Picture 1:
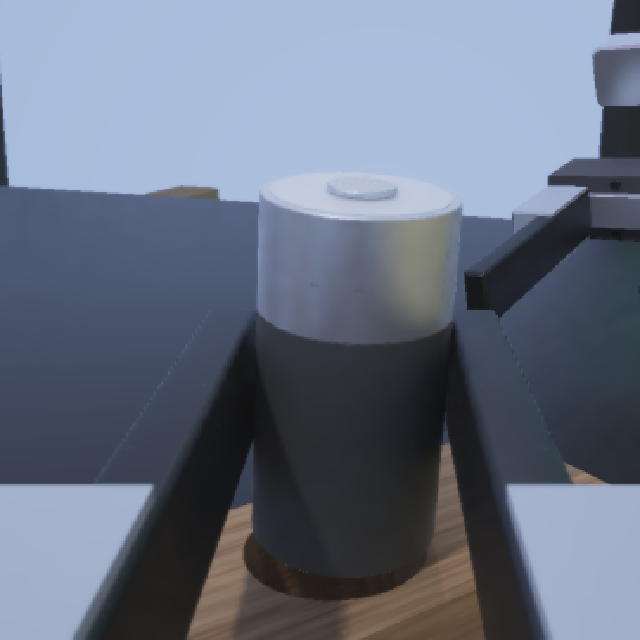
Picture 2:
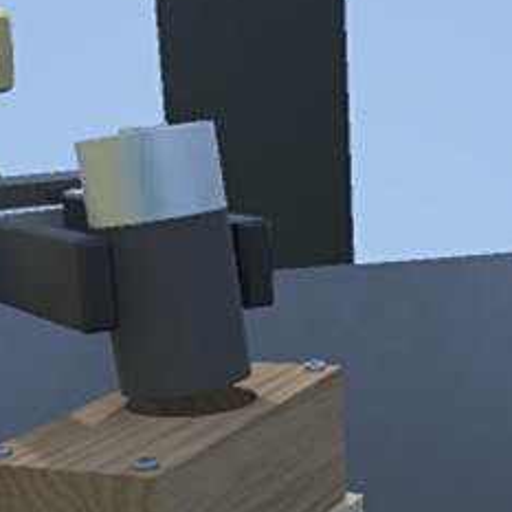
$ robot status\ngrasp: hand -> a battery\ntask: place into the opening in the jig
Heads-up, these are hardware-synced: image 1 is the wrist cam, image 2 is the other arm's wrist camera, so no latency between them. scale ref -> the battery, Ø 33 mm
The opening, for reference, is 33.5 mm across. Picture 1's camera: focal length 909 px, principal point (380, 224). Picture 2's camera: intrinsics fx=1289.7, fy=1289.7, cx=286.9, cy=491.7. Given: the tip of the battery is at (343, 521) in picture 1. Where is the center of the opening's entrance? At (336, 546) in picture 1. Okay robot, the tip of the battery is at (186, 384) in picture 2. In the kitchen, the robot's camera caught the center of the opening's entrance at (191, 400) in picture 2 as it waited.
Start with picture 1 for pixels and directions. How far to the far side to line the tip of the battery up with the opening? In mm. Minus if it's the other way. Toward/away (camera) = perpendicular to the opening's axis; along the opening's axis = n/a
-0.7
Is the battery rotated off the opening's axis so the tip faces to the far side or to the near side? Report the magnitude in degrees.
5° to the far side
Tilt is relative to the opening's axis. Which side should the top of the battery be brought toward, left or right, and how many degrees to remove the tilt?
Left, 3°
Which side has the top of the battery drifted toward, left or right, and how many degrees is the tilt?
Right, 3°
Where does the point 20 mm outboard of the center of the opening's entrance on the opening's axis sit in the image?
(335, 442)
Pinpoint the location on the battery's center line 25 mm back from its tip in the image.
(350, 394)
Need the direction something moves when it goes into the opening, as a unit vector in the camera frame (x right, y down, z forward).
[0.00, 0.98, 0.18]
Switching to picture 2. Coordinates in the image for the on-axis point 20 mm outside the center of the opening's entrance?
(185, 321)
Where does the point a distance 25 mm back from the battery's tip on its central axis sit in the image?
(169, 283)
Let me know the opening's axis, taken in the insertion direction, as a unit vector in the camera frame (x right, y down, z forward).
[0.05, 0.95, 0.31]
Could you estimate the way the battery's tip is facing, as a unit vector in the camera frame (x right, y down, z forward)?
[0.15, 0.95, 0.27]
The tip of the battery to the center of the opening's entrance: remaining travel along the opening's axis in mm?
4.5 mm
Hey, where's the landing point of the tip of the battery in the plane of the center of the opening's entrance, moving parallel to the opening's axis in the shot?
(188, 401)
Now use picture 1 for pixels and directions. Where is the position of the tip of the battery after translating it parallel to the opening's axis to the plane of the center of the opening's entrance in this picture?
(343, 544)
